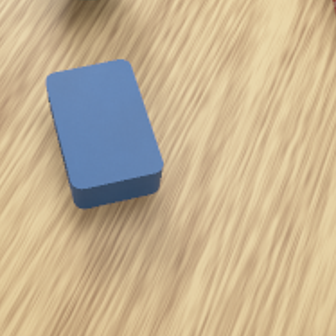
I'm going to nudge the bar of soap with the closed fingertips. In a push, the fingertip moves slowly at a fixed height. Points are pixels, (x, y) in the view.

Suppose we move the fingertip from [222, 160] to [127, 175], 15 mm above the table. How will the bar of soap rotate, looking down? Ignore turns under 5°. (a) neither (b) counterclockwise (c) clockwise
c
